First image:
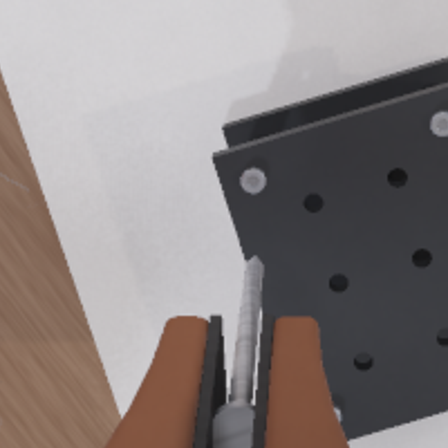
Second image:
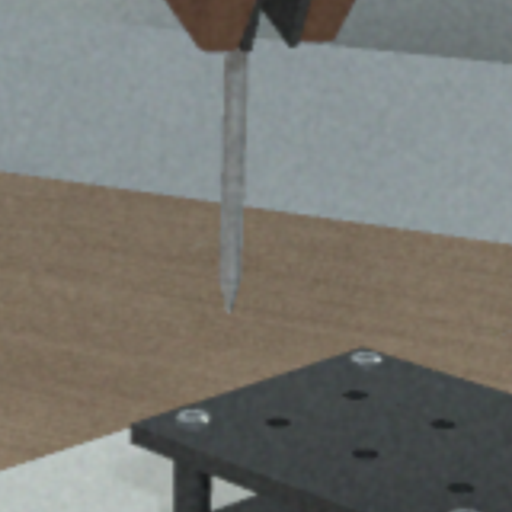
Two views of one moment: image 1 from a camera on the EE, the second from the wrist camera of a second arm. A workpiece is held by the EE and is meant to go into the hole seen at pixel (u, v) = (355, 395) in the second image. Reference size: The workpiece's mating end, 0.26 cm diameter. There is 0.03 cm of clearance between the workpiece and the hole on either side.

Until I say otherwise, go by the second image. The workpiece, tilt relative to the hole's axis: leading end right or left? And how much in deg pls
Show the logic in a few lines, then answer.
Leading end at (228,313)
20 mm back along its center line: (234,138)
If it were straight, that would be at (232,139)
The difference has a component of 1.8 px right
At about 8.88 px/mm, that's 1.8 / 8.88 = 0.2 mm
Its rear end leans asin(0.2 / 20) = 1° that way, so its leading end points left
Final answer: left, 1 deg
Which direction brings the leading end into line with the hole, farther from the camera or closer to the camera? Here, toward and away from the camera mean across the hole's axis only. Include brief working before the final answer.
The second image: leading end at (228,313), hole at (355,395)
The first image: leading end at (255,256), hole at (397,177)
Let g be the gap along the axis, d the offset away from the second image's camera, and s the offset to the right in the second image
s ≈ -15.9 mm
In the second image it looks 8.9 mm out along the axis: 0.94 g + 0.34 d + 0.01 s = 8.9
In the first image it looks 7.3 mm out along the axis: 0.34 g - 0.7 d + 0.62 s = 7.3
Solving: g = 15.7 mm, d = -16.9 mm
Final answer: farther
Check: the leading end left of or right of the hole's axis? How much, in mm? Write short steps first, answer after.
Leading end at (228,313), hole at (355,395)
Gap along the axis ≈ 15.7 mm
Pushed straight in, it lands at (226,439)
Its miss has a component of 127.0 px left
Scale that way ≈ 8.0 px/mm
Offset = 127.0 / 8.0 = 15.9 mm
Final answer: left, 15.9 mm
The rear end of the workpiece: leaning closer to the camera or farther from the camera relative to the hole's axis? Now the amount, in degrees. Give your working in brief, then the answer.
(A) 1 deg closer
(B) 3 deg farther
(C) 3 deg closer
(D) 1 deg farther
If it were straight, the workpiece would be seen about 72° from end-on
It's seen about 75° from end-on
Its rear end leans 75 - 72 = 3° farther from the camera, so its leading end points closer to the camera
Final answer: B
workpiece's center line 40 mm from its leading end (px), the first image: (240,399)
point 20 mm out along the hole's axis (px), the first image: (406,225)
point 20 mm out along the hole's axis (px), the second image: (363,240)
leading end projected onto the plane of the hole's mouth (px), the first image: (262,216)
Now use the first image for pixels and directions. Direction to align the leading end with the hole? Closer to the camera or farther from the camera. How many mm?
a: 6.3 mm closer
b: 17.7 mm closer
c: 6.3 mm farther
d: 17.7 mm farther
a
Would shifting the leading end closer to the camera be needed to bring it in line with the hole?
yes
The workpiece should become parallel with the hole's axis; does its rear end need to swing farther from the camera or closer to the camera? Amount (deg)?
farther, 2 deg
